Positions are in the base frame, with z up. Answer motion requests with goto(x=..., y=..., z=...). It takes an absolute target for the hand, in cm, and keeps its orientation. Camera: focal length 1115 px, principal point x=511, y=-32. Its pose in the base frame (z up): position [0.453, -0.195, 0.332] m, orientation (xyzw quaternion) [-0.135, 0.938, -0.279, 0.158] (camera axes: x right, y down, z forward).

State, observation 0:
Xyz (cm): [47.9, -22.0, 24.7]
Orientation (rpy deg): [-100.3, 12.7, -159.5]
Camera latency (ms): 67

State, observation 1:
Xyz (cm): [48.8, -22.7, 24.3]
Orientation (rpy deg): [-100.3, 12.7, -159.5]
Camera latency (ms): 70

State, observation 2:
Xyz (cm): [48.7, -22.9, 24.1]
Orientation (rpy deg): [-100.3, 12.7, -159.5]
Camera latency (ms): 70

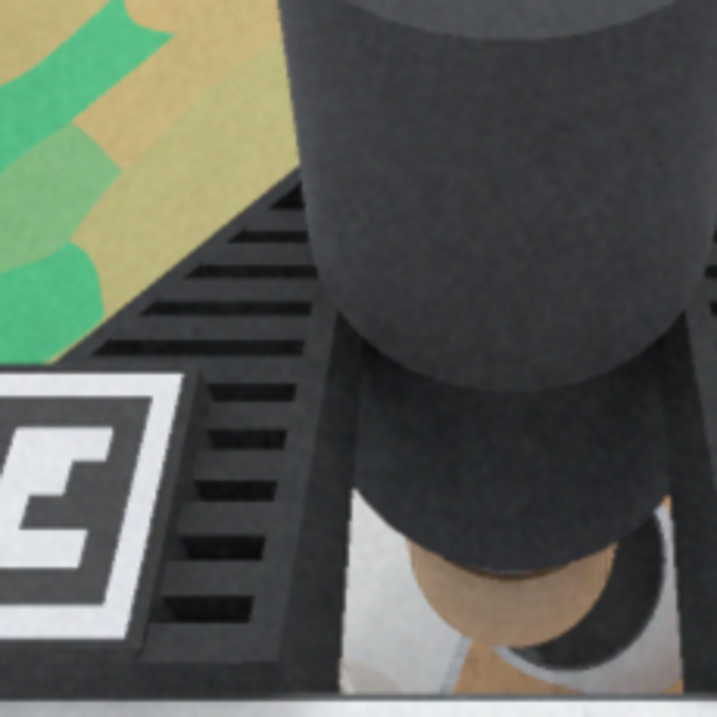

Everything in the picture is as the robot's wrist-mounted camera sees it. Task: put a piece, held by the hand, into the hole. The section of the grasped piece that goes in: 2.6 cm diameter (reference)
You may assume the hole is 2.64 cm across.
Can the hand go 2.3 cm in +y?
goto(x=48.7, y=-20.6, z=24.1)
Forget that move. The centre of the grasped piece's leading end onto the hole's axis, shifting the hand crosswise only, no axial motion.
goto(x=48.4, y=-23.0, z=24.1)
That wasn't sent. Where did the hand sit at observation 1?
[48.8, -22.7, 24.3]
